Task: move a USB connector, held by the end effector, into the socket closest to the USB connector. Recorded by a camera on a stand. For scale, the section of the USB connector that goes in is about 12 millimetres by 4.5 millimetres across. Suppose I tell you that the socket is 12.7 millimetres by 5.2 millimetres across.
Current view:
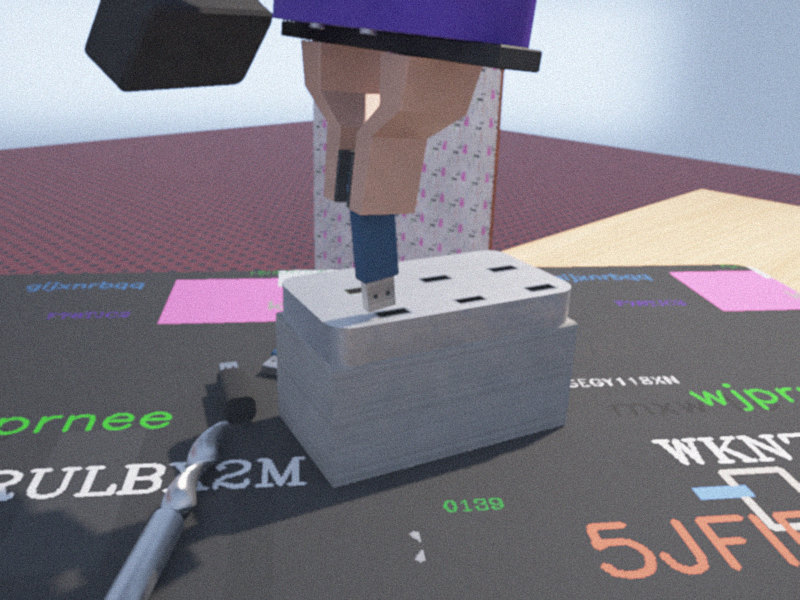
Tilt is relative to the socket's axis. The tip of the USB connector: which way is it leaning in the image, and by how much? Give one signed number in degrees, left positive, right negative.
-5°
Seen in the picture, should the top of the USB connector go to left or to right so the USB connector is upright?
right
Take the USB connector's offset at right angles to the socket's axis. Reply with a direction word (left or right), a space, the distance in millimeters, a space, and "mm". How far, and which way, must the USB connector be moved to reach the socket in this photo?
right 5 mm
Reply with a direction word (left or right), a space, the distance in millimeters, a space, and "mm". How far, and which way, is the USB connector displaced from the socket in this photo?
left 5 mm
